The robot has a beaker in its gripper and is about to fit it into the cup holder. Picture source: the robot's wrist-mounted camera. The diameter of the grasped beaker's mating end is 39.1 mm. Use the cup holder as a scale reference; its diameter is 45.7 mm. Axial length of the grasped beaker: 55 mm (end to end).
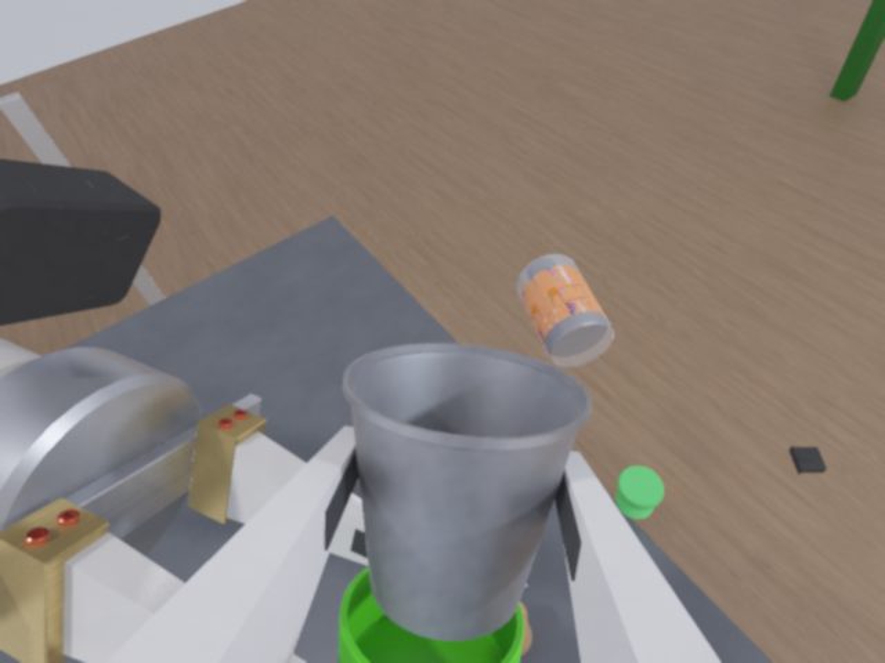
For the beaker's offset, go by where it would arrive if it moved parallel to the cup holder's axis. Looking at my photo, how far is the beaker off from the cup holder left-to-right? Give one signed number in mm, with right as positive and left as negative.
+2.7 mm
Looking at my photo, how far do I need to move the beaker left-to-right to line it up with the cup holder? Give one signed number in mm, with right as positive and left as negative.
-2.7 mm
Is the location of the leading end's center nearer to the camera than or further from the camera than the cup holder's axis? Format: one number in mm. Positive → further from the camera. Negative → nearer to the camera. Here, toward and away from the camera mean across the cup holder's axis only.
-1.9
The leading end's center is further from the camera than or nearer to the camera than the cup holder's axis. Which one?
nearer
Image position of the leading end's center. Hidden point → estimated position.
(445, 579)
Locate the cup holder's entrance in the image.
(432, 609)
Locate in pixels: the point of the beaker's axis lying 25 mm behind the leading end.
(454, 495)
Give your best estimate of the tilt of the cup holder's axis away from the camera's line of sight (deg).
46°
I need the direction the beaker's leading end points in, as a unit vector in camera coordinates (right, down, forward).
[-0.09, 0.96, 0.28]
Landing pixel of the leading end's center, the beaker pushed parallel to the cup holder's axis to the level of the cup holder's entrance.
(441, 616)
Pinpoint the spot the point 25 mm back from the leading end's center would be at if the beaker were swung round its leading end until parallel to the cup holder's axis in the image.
(454, 495)
